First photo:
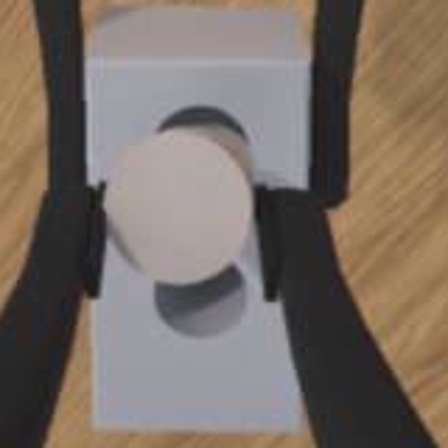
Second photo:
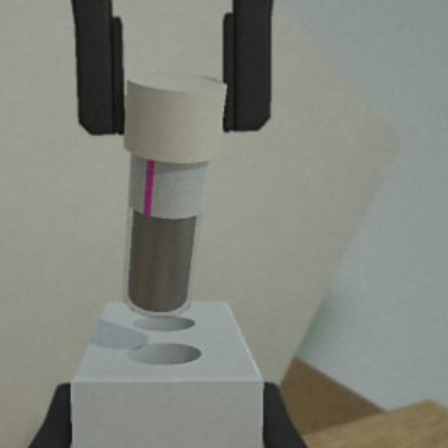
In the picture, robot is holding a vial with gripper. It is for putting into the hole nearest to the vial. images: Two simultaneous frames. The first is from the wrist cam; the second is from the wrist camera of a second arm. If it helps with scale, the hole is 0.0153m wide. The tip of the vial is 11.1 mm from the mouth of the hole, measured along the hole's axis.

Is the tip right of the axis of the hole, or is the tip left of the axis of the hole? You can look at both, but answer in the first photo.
Right
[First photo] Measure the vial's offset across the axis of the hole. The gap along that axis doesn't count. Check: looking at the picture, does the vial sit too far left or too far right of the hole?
Too far right
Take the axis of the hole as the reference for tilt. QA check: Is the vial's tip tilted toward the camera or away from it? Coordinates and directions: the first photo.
The tip is tilted 18° away from the camera.
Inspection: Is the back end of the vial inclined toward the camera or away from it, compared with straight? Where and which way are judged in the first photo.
The back end is inclined 18° toward the camera.
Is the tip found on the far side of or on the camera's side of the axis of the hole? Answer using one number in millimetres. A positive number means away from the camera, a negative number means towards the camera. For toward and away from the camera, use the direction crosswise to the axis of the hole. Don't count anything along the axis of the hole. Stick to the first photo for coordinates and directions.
-1.5
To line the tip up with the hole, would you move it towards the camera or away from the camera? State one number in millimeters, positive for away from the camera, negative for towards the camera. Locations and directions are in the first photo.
+1.5
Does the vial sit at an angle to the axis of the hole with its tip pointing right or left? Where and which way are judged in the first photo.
Right
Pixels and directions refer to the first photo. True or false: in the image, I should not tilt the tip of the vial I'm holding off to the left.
False
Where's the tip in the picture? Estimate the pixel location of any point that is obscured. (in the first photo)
(209, 171)
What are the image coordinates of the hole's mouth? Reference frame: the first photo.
(200, 151)
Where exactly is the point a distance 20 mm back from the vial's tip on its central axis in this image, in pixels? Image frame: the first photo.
(196, 186)
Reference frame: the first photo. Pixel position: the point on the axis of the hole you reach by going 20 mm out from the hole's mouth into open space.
(200, 206)
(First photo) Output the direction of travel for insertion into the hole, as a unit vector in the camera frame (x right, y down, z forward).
[0.04, -0.22, 0.98]
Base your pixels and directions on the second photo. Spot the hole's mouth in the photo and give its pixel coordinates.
(164, 353)
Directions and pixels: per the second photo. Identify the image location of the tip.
(156, 301)
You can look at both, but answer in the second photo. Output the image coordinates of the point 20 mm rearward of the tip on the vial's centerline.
(165, 208)
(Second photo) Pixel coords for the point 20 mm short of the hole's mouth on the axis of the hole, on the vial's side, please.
(163, 256)
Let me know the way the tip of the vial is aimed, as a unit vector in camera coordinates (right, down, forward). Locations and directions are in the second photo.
[-0.07, 0.88, 0.46]
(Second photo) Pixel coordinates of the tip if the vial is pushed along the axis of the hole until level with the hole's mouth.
(157, 355)
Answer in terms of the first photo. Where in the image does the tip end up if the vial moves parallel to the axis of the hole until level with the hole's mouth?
(209, 142)
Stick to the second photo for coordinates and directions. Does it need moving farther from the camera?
Yes.
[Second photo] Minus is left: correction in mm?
1.4 mm
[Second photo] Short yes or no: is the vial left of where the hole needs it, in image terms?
Yes
